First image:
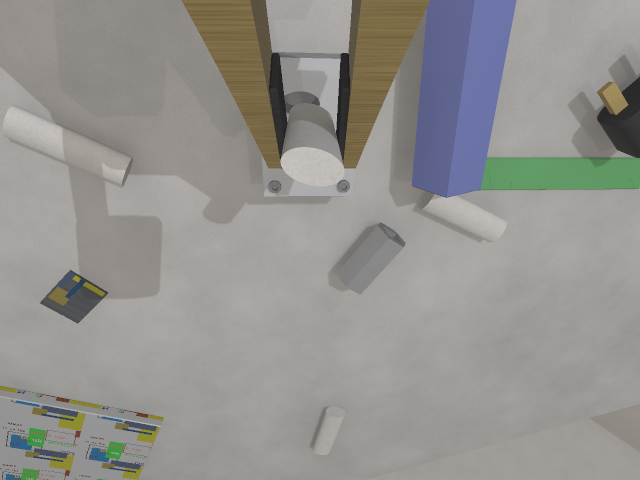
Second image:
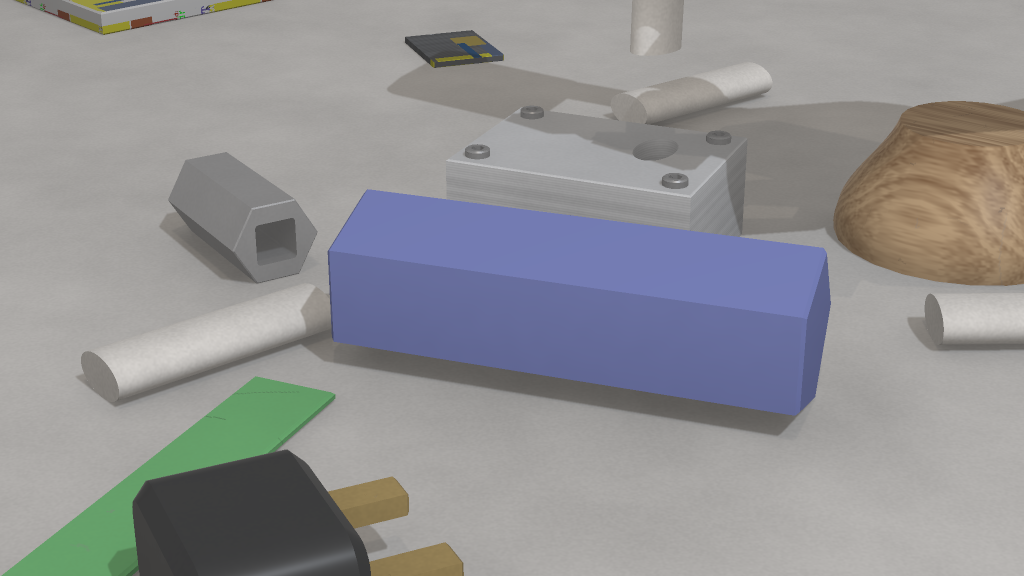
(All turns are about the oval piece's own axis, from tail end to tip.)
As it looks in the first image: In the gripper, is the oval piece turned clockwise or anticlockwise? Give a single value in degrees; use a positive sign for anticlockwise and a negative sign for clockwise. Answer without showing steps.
-15
